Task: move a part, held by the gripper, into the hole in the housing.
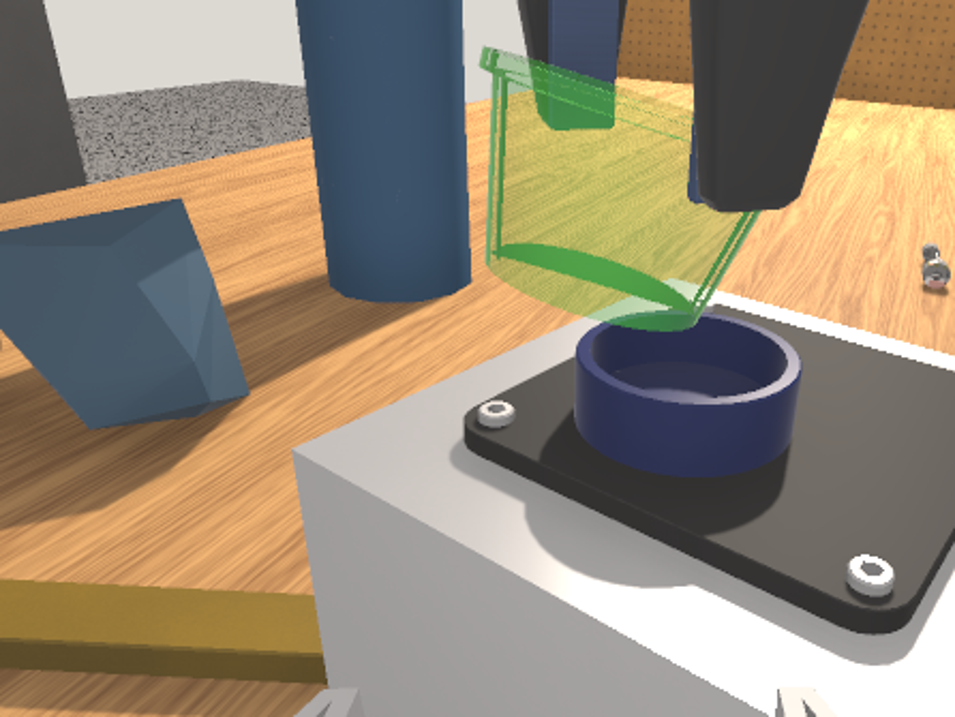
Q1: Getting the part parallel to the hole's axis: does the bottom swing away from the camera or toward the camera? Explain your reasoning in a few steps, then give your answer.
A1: If it were straight, the part would be seen about 70° from end-on
It's seen about 75° from end-on
Its rear end leans 75 - 70 = 5° away from the camera, so its bottom points toward the camera
Final answer: away

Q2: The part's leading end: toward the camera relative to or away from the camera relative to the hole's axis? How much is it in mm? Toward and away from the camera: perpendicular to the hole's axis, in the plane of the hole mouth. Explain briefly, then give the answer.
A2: Bottom at (593, 286), hole at (688, 351)
Gap along the axis ≈ 17.9 mm
Pushed straight in, it lands at (589, 416)
Its miss has a component of 69.5 px toward the camera
Scale that way ≈ 3.16 px/mm
Offset = 69.5 / 3.16 = 22.0 mm
Final answer: toward, 22.0 mm

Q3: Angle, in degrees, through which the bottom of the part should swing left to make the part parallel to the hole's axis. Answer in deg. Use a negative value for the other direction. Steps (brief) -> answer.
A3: Bottom at (593, 286)
20 mm back along its center line: (642, 121)
If it were straight, that would be at (597, 115)
The difference has a component of 43.7 px right
At about 8.97 px/mm, that's 43.7 / 8.97 = 4.9 mm
Its rear end leans asin(4.9 / 20) = 14° that way, so its bottom points left
Final answer: -14

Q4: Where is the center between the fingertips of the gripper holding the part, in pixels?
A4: (643, 158)

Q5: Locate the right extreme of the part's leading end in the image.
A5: (696, 318)

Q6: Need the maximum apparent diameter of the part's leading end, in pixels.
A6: 220 px

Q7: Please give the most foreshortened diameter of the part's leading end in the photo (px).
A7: 56 px

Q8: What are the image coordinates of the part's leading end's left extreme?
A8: (487, 254)

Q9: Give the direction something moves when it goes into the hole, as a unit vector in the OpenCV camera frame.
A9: [-0.06, 0.90, 0.42]

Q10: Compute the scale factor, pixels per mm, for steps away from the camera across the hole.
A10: 2.7

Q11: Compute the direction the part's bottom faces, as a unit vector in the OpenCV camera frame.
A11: [-0.30, 0.90, 0.31]
